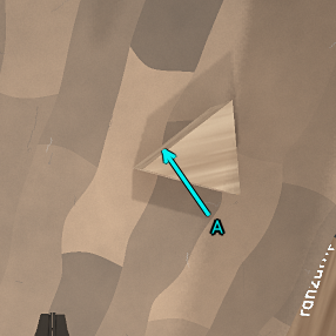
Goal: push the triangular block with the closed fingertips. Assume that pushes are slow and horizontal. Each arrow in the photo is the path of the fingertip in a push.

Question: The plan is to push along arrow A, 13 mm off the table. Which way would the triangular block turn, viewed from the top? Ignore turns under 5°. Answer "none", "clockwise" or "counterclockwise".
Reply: clockwise

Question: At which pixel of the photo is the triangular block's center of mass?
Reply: [195, 156]

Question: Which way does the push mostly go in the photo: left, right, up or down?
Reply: up
